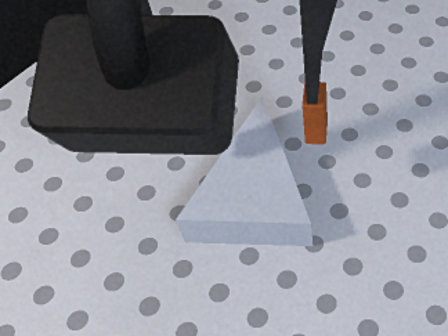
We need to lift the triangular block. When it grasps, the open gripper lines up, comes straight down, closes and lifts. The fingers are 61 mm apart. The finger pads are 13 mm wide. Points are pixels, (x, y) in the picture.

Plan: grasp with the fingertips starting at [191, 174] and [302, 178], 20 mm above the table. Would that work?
Yes
